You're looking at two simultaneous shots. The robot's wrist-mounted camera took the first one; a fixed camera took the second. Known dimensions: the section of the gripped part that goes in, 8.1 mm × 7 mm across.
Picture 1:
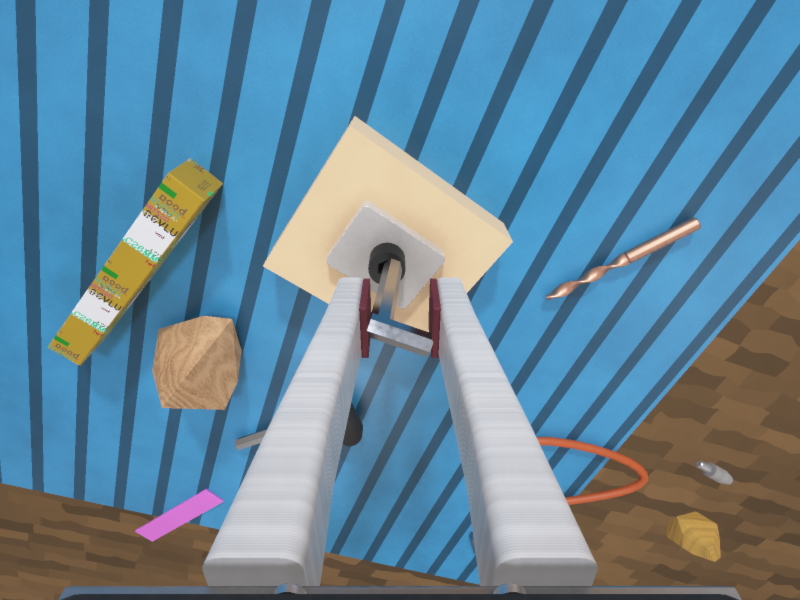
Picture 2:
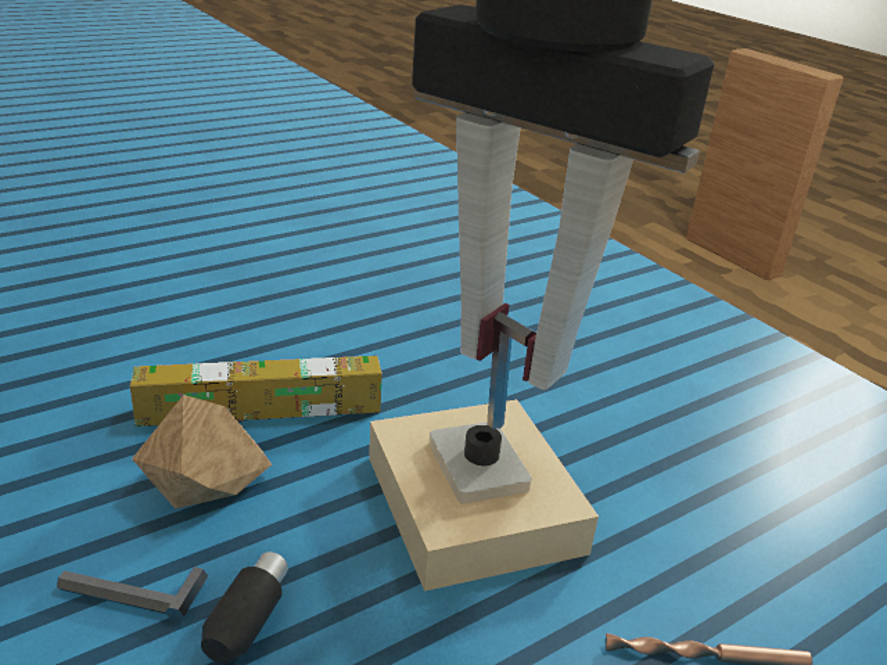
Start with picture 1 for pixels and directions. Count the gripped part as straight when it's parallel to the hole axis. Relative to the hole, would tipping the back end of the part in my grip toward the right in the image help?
Yes

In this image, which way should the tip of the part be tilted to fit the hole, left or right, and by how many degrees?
Left, 4.3 degrees

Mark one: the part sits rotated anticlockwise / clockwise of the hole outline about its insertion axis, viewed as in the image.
anticlockwise

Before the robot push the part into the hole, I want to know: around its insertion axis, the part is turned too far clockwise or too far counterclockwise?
Too far counterclockwise

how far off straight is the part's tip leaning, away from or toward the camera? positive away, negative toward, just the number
+2.9°

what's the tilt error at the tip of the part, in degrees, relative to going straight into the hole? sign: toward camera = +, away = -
-2.9°

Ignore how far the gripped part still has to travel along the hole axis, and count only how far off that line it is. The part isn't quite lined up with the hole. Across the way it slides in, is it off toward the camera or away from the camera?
toward

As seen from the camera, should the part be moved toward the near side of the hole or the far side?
far

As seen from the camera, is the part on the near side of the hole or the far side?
near

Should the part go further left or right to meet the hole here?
left
